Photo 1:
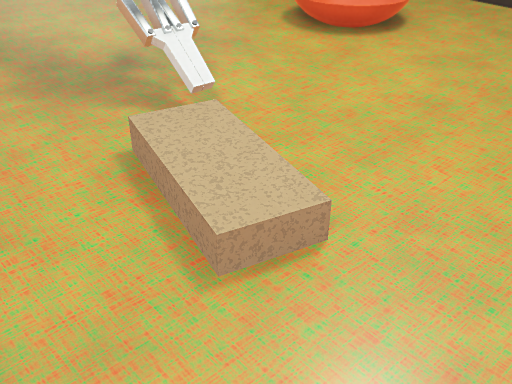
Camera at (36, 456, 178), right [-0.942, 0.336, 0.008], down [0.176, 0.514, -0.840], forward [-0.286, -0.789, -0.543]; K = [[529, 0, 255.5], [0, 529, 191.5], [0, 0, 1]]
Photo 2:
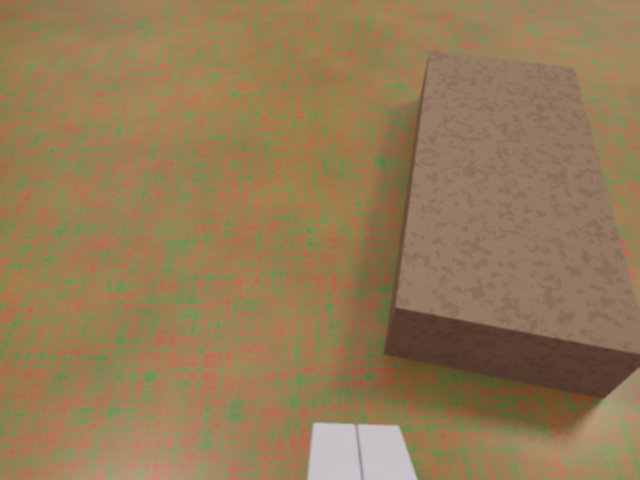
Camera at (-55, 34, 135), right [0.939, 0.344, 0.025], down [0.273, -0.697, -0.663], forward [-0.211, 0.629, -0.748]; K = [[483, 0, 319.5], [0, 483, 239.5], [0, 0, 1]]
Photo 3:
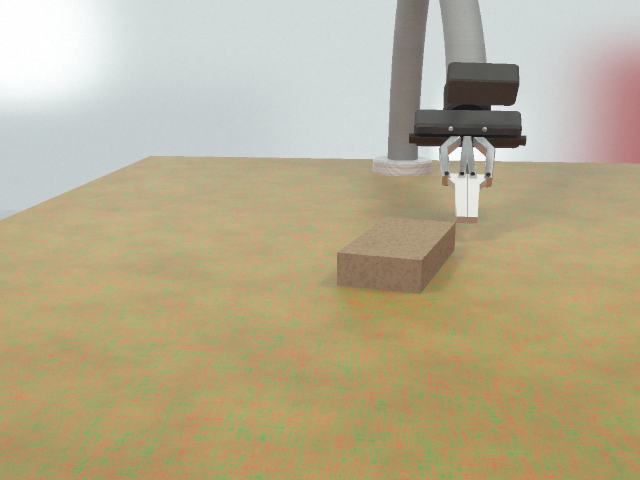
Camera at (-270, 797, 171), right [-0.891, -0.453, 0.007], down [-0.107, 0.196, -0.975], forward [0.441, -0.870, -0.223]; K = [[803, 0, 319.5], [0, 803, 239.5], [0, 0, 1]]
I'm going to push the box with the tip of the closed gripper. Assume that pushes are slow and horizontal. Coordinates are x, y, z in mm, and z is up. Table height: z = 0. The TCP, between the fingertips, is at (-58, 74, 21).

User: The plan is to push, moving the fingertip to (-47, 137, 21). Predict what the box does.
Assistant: It slides along with almost no turn.

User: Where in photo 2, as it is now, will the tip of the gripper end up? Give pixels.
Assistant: (451, 258)

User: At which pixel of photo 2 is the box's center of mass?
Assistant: (496, 184)
